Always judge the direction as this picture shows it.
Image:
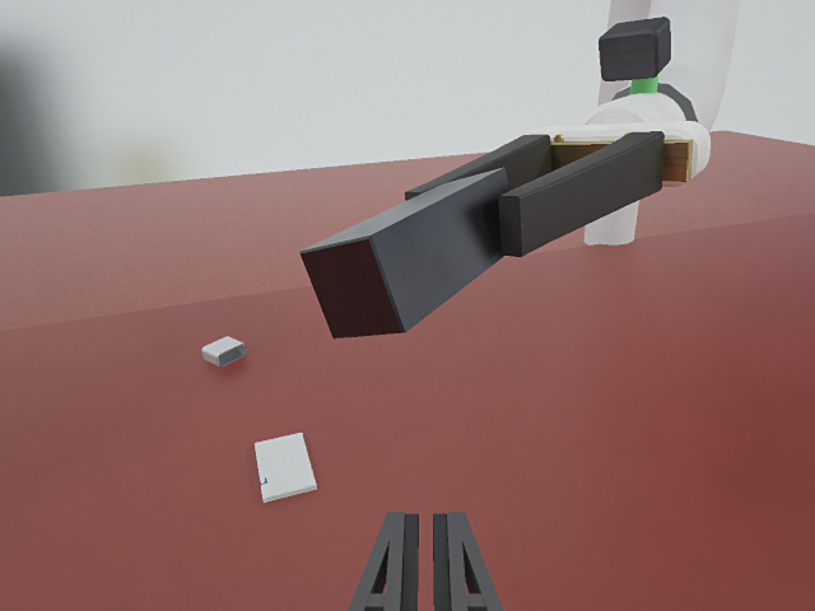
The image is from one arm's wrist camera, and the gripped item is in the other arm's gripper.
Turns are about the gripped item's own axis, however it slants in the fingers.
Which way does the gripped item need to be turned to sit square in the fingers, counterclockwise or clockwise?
clockwise
